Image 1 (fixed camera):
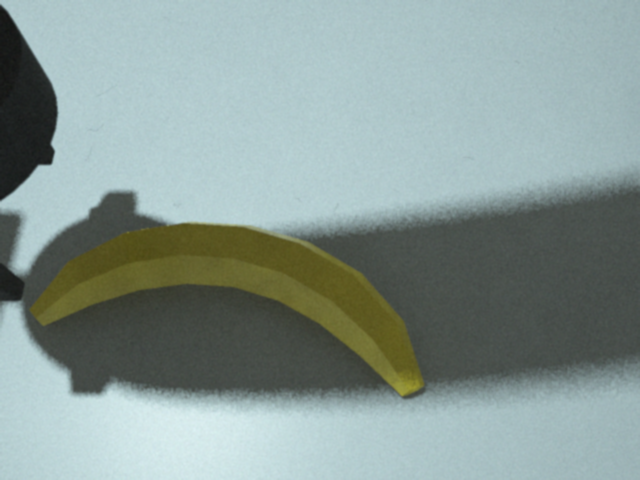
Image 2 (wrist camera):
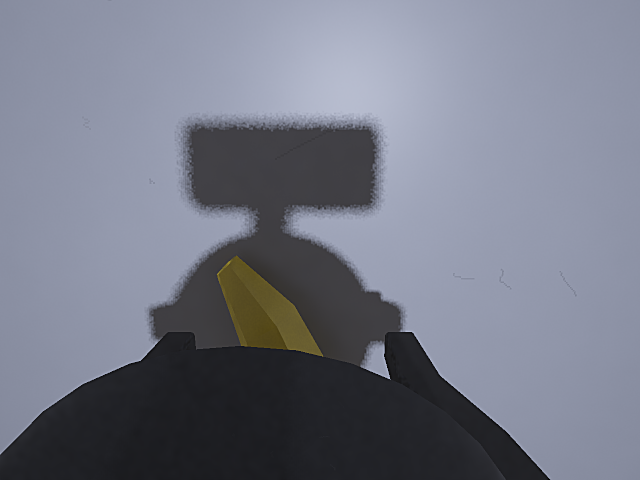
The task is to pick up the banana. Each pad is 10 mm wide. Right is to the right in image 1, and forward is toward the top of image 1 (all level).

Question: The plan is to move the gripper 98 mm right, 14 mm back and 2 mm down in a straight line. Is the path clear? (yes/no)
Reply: yes
